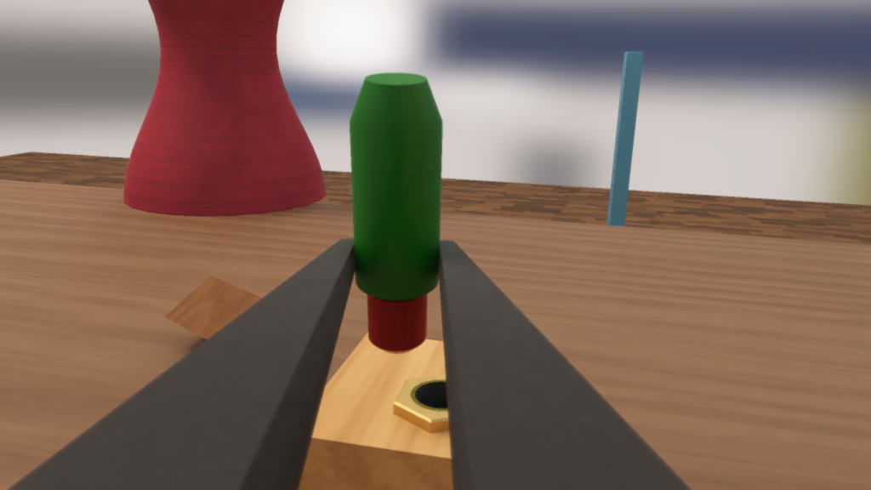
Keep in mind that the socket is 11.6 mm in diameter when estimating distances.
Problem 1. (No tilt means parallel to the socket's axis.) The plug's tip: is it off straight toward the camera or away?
Away, by 9°.
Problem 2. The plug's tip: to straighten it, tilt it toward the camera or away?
Toward, by 9°.
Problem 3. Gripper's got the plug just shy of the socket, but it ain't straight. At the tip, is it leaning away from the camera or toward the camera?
Away
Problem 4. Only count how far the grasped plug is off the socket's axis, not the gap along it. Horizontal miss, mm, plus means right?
-9.3 mm
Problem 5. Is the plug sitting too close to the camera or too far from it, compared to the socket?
Too close
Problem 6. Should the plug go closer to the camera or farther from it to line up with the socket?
Farther
